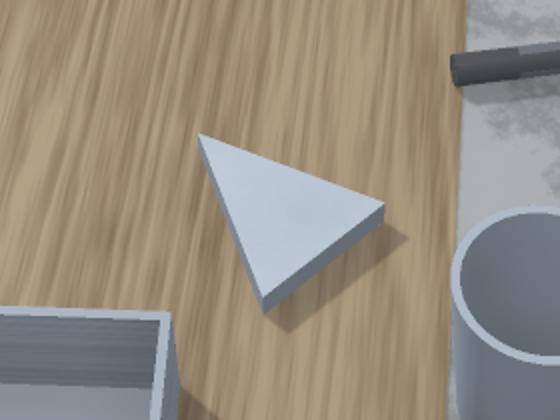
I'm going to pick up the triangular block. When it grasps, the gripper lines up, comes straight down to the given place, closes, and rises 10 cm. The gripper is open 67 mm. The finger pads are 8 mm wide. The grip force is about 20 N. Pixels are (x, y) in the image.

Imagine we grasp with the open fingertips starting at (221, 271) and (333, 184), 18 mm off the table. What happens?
The fingers miss it, and close on air.
